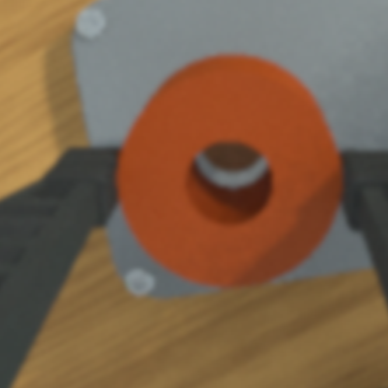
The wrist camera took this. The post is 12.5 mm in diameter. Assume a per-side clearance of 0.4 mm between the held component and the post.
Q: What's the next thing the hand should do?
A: Swing the held component's tail end 2° up in the image, pivoting on its leading end. Then guide it straight on.
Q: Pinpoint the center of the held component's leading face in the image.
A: (232, 150)
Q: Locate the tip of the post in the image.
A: (232, 140)
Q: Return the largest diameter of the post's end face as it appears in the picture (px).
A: 67 px
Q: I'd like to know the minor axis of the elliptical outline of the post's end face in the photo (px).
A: 65 px
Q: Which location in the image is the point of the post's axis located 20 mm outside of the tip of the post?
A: (232, 163)
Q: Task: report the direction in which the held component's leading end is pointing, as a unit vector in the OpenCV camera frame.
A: [0.01, -0.30, 0.95]
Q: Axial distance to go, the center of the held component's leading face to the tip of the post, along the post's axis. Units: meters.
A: Hard to tell from nearly end-on: roughly 0.000 to 0.016 m. A look from the side would help.
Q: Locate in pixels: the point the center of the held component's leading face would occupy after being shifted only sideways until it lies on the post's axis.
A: (232, 150)
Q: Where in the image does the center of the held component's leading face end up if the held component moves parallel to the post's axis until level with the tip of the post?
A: (232, 140)
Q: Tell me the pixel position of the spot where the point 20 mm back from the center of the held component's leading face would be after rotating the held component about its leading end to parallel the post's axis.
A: (232, 175)
